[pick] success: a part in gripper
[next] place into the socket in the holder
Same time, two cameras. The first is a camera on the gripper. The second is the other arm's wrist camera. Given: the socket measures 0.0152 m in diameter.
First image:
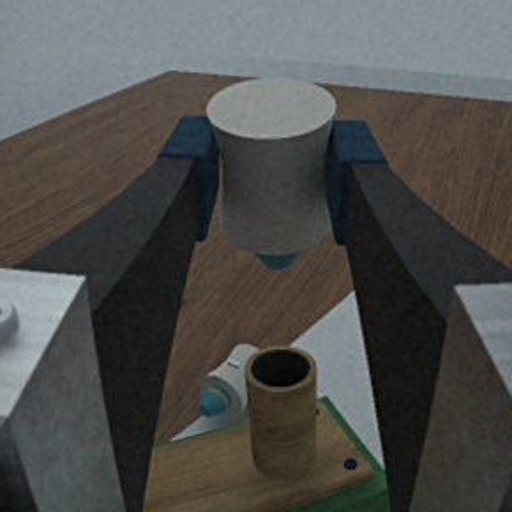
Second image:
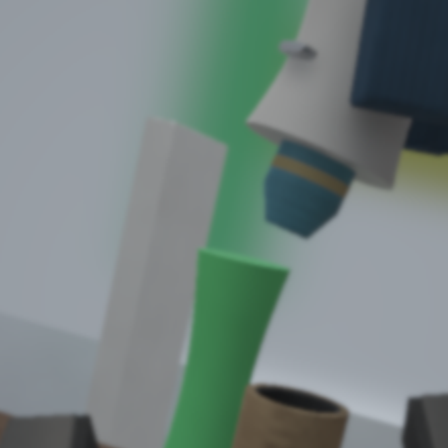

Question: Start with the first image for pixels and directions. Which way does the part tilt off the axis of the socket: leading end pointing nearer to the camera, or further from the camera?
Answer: Further

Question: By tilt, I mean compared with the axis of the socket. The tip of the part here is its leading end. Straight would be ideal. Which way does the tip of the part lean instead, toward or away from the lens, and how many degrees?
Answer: Away from the lens, 11°

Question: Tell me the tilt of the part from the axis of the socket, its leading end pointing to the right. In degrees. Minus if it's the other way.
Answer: 1

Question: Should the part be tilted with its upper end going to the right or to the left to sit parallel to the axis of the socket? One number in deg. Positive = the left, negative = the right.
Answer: -1

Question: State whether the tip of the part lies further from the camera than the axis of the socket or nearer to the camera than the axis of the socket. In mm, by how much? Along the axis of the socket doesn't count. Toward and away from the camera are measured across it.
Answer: 9.4 mm further
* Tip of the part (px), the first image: x=278, y=259
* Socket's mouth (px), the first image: x=280, y=367
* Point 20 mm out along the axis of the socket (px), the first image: x=278, y=311
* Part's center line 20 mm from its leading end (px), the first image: x=275, y=199
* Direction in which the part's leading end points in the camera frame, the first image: [0.01, 0.88, 0.47]
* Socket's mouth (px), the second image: x=297, y=399
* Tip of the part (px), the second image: x=286, y=230
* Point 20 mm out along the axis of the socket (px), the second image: x=322, y=296
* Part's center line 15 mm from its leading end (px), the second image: x=320, y=154
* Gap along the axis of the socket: 30.4 mm
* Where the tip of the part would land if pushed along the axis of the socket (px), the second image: x=249, y=389
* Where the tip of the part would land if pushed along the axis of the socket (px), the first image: x=281, y=346
